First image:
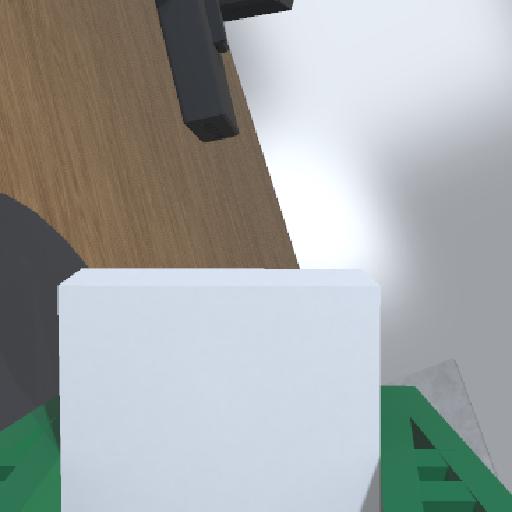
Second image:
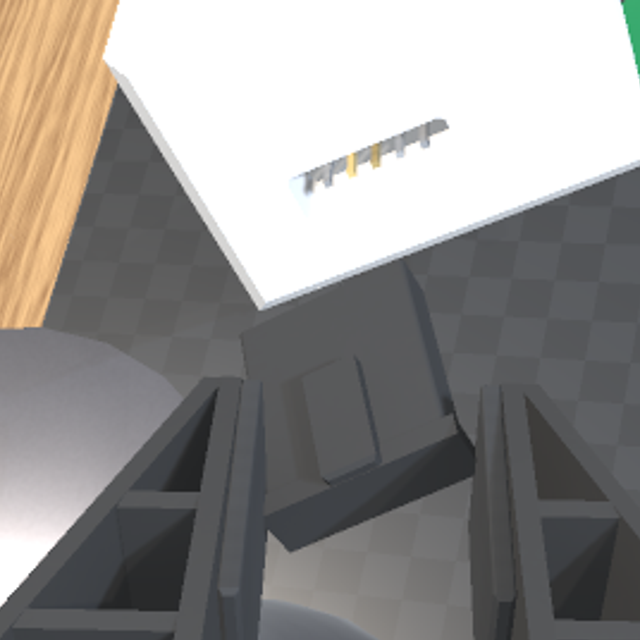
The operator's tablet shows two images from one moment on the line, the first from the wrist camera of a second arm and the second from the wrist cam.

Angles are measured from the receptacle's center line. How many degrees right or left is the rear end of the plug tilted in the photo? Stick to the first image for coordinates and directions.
13° left.
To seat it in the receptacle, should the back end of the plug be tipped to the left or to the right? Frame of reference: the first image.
right
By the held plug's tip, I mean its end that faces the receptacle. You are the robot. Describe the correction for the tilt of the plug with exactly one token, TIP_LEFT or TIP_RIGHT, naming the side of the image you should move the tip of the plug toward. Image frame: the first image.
TIP_LEFT
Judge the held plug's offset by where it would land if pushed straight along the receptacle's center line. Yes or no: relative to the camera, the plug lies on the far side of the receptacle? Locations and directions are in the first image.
Yes
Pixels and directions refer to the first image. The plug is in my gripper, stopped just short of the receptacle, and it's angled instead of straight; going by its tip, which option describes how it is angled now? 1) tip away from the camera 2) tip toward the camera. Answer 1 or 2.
1
